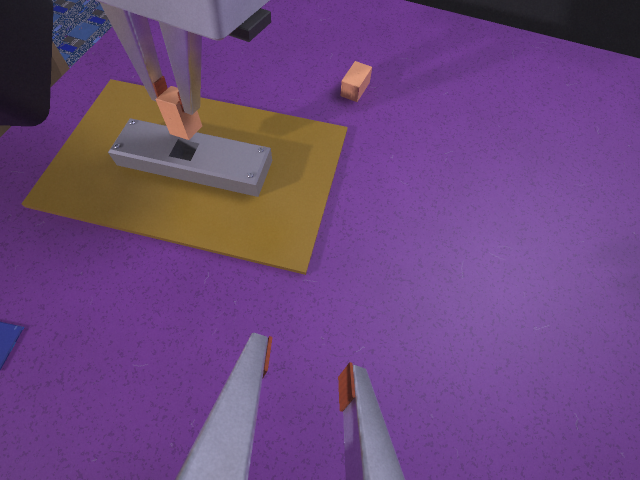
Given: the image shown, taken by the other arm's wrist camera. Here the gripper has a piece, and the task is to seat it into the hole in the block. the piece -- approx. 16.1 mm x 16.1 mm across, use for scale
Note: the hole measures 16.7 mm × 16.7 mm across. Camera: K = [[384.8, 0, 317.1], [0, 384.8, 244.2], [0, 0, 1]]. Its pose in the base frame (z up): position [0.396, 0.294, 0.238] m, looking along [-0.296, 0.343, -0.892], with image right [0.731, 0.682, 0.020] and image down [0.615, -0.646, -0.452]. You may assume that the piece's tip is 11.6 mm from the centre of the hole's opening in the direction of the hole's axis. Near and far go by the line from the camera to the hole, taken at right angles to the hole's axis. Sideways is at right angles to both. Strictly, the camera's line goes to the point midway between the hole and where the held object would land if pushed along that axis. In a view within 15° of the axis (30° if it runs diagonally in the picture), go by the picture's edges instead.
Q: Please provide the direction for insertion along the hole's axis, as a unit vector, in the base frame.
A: [0.00, 0.00, -1.00]

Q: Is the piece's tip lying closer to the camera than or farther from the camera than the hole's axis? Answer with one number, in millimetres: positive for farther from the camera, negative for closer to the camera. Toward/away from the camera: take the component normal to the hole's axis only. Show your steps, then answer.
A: Tip at (186,130), hole at (184,149)
Gap along the axis ≈ 11.6 mm
Pushed straight in, it lands at (191,142)
Its miss has a component of 5.2 px farther from the camera
Scale that way ≈ 1.06 px/mm
Offset = 5.2 / 1.06 = 4.9 mm
Final answer: 4.9

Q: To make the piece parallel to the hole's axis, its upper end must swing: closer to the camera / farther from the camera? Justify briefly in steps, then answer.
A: Tip at (186,130)
20 mm back along its center line: (177,105)
If it were straight, that would be at (177,108)
The difference has a component of 3.3 px farther from the camera
At about 1.1 px/mm, that's 3.3 / 1.1 = 3.0 mm
Its upper end leans asin(3.0 / 20) = 9° that way, so its tip points closer to the camera
Final answer: closer

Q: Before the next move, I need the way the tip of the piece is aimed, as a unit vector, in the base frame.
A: [0.13, -0.07, -0.99]

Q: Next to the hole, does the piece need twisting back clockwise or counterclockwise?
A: counterclockwise

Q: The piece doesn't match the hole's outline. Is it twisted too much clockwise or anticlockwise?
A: clockwise
